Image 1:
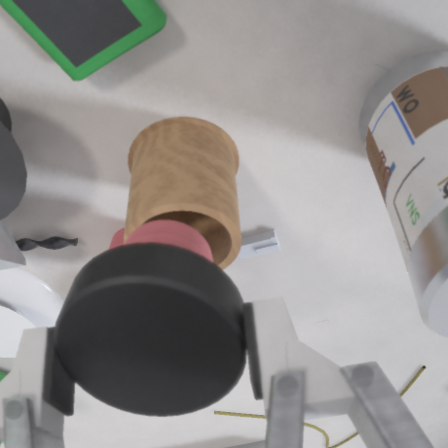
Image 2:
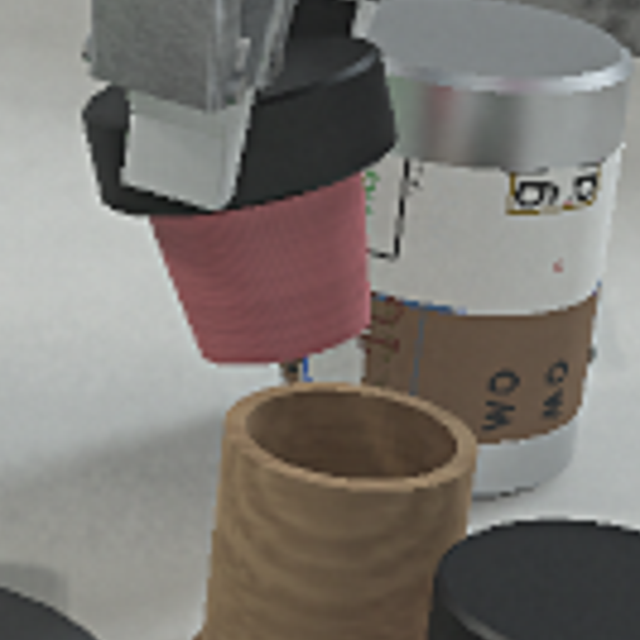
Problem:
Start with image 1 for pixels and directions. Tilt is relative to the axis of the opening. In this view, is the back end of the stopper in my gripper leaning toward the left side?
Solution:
Yes

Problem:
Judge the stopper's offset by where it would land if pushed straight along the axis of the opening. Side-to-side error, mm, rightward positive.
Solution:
-4 mm

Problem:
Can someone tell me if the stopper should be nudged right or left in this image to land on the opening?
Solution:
It should be nudged right.

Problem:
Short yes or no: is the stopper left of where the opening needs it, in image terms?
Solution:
Yes

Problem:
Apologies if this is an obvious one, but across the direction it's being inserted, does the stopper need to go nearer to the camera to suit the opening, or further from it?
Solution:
further

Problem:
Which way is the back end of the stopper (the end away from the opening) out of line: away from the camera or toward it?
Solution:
Toward it

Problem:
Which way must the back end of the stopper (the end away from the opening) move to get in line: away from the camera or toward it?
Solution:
Away from the camera

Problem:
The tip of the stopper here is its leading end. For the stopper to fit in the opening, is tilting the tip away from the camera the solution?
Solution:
No
